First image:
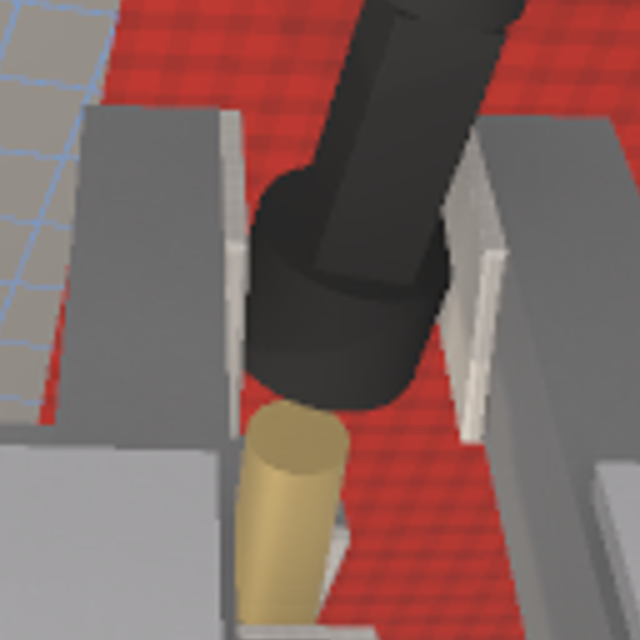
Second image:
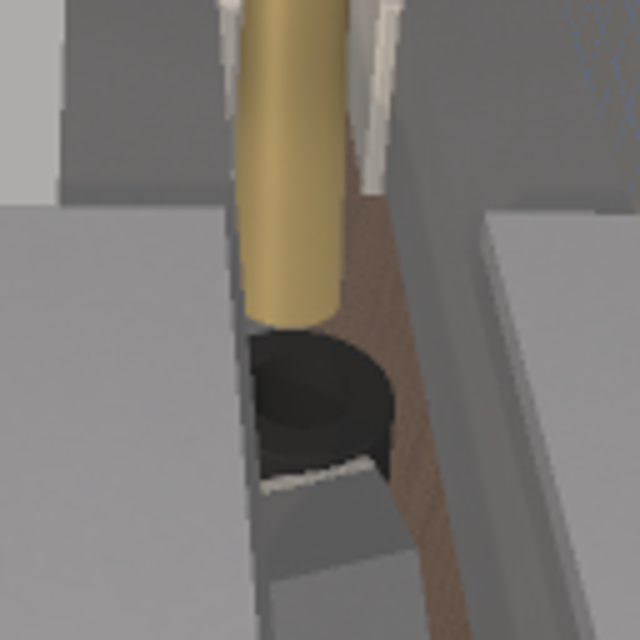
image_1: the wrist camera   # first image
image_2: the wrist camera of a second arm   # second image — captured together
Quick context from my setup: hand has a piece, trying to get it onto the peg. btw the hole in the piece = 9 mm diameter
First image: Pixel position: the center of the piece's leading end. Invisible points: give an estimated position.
[319, 343]
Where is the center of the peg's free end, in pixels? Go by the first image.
[297, 436]
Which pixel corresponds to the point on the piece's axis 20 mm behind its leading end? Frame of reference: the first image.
[385, 153]
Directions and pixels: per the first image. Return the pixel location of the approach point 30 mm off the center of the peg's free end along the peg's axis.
[344, 156]
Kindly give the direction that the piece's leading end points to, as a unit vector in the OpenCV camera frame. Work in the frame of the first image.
[-0.19, 0.79, 0.58]
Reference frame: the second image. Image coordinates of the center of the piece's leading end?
[298, 391]
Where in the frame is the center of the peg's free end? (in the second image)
[287, 297]
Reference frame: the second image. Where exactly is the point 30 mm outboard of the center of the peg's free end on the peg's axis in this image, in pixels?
[281, 595]
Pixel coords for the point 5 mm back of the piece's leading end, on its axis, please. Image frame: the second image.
[295, 435]
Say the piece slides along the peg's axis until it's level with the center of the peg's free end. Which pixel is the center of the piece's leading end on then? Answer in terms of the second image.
[300, 291]
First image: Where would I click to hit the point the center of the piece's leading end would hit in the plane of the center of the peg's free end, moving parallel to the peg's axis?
[305, 426]
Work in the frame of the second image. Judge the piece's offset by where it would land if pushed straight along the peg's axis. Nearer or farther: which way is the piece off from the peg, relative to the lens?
Farther
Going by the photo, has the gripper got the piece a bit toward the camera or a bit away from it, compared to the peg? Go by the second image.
A bit away from the camera, 1.0 mm.
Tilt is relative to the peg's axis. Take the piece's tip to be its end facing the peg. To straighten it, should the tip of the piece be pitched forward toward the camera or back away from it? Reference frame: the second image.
The tip should be pitched back away from the camera.
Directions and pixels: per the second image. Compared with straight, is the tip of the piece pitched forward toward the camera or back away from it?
The tip is pitched forward toward the camera.
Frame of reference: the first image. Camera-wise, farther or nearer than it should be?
Farther
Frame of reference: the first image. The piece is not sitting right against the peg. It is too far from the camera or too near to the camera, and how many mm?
Too far from the camera, by 1.4 mm.
